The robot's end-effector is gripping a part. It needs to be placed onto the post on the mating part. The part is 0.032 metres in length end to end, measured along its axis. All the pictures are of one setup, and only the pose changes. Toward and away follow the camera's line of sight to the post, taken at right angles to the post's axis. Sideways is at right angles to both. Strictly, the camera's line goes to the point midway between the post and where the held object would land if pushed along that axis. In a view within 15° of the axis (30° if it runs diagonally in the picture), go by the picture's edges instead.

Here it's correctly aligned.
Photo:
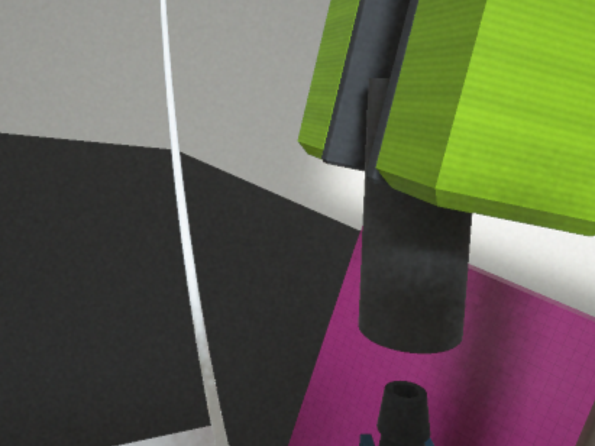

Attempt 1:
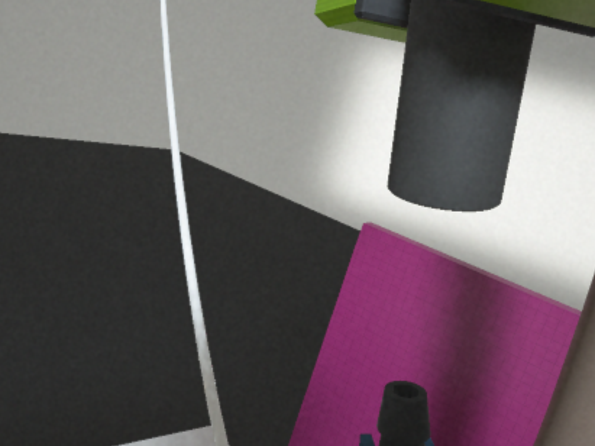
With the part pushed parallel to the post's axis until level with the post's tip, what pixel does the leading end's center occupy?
(428, 401)

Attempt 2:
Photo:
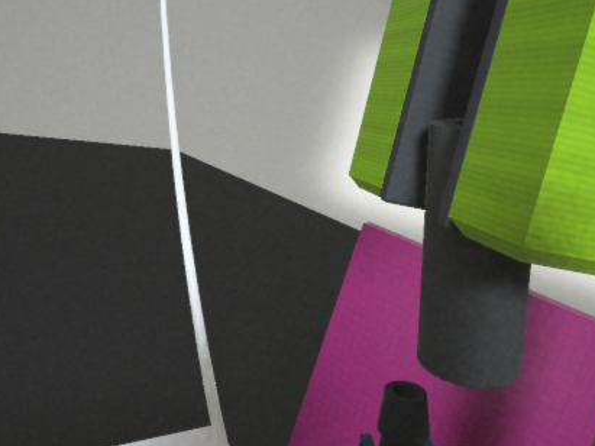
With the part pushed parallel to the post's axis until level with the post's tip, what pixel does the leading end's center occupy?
(465, 383)

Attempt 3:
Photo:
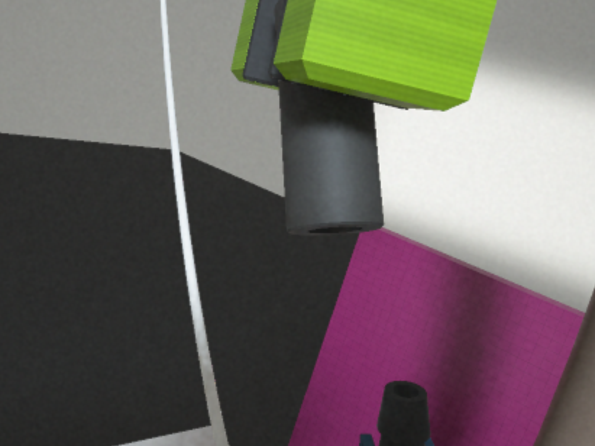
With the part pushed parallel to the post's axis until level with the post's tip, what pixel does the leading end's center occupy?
(330, 372)

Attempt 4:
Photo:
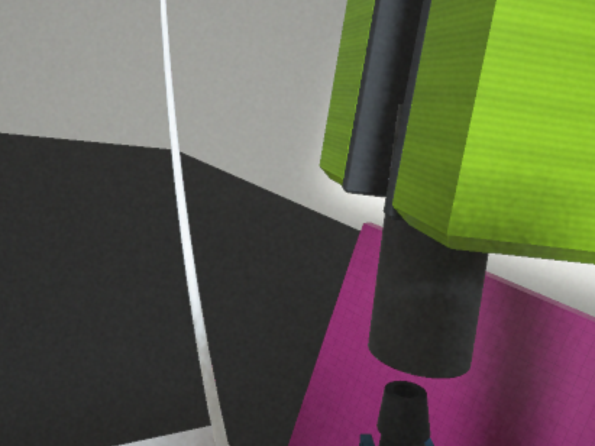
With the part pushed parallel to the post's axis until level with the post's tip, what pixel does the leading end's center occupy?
(415, 390)

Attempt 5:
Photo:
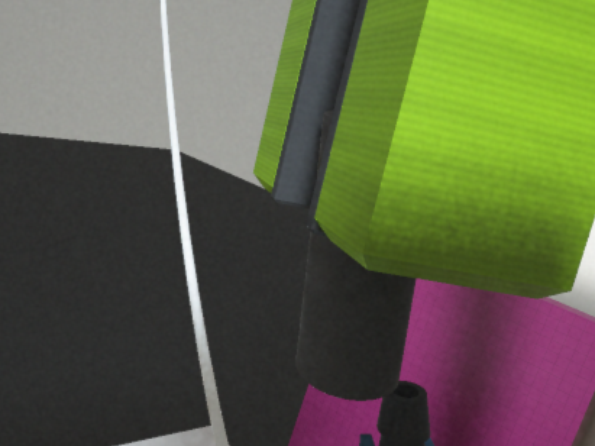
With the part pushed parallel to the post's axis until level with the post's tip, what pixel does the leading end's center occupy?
(345, 400)

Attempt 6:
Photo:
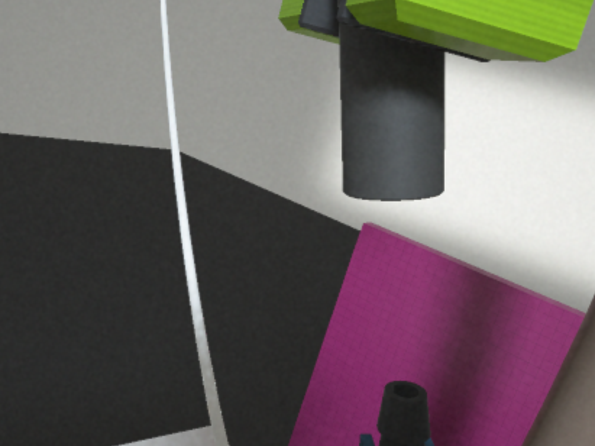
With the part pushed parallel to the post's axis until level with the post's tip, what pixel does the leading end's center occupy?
(383, 372)

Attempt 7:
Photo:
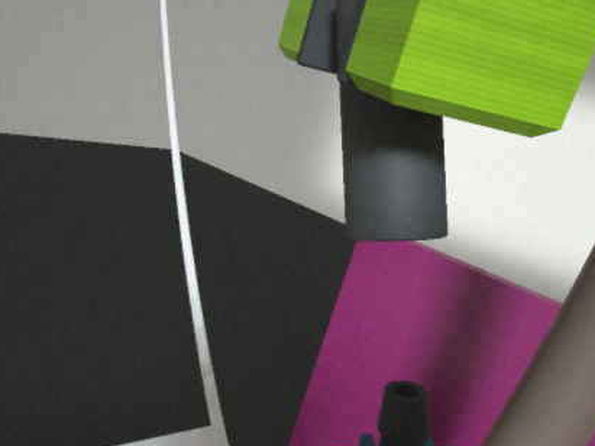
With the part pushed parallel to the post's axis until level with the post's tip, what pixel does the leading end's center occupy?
(388, 378)
